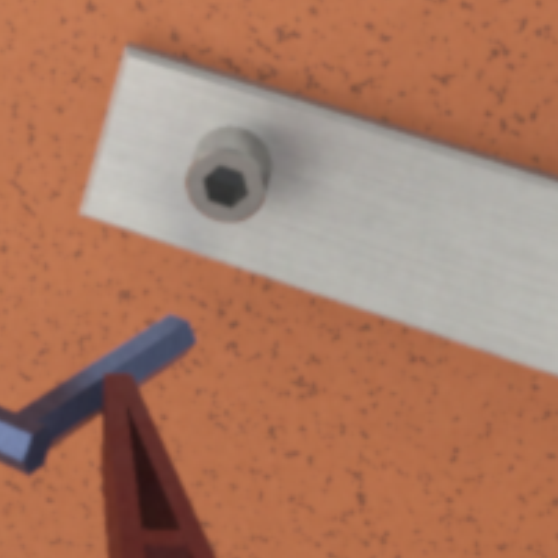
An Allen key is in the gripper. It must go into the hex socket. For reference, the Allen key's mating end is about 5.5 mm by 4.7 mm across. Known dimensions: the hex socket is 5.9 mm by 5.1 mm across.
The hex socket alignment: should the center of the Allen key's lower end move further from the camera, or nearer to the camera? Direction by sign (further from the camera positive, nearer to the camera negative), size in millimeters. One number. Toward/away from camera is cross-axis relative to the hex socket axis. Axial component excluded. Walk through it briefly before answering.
Leading end at [179, 333], hex socket at [225, 186]
Gap along the axis ≈ 3.3 mm
Pushed straight in, it lands at [183, 320]
Its miss has a component of 140.7 px further from the camera
Scale that way ≈ 7.18 px/mm
Offset = 140.7 / 7.18 = 19.6 mm
=> -19.6
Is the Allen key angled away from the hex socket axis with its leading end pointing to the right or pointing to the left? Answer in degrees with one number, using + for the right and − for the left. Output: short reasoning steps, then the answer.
Leading end at [179, 333]
30 mm back along its center line: [39, 426]
If it were straight, that would be at [139, 473]
The difference has a component of 110.1 px to the left
At about 9.42 px/mm, that's 110.1 / 9.42 = 11.7 mm
Its rear end leans asin(11.7 / 30) = 23° that way, so its leading end points to the right
=> 23
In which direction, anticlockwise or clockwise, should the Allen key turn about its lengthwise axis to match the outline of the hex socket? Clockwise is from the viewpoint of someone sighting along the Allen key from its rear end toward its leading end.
clockwise
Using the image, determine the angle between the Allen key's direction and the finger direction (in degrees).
37°
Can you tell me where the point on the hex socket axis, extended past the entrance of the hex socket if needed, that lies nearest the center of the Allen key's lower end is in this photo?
[222, 197]
